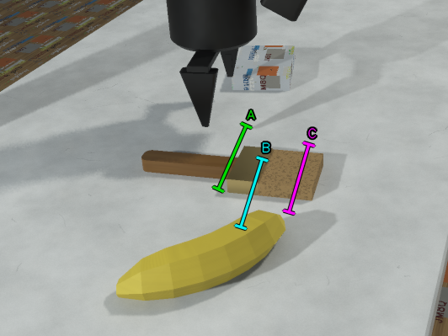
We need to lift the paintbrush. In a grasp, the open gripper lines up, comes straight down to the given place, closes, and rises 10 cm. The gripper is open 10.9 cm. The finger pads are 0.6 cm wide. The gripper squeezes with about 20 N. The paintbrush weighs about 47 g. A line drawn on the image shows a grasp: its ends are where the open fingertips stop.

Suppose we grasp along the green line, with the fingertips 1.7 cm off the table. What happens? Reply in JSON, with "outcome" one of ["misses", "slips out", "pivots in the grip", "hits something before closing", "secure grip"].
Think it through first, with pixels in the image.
Open fingertips: [218, 189] and [246, 125]
Way in: clear.
Between the pads: nothing. They close 0.4 cm short of it.
Answer: {"outcome": "misses"}
